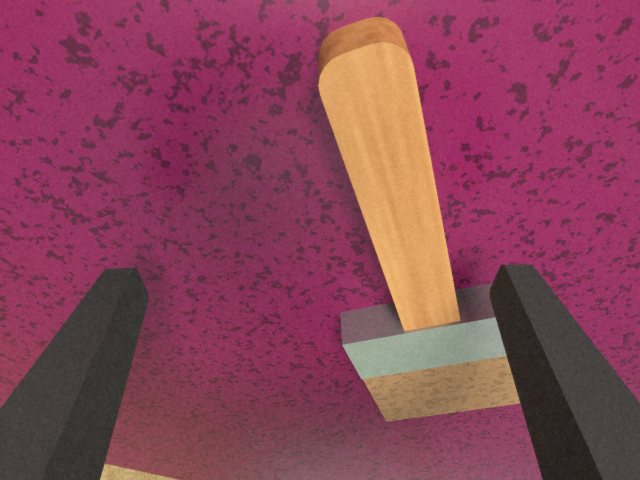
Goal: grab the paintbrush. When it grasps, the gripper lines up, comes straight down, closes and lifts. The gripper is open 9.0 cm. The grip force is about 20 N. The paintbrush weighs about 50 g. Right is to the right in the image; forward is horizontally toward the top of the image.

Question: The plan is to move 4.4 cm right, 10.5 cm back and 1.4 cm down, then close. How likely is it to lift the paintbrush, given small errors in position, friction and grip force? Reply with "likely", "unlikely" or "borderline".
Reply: unlikely

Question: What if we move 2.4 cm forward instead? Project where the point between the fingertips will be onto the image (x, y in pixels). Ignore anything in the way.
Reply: (319, 209)
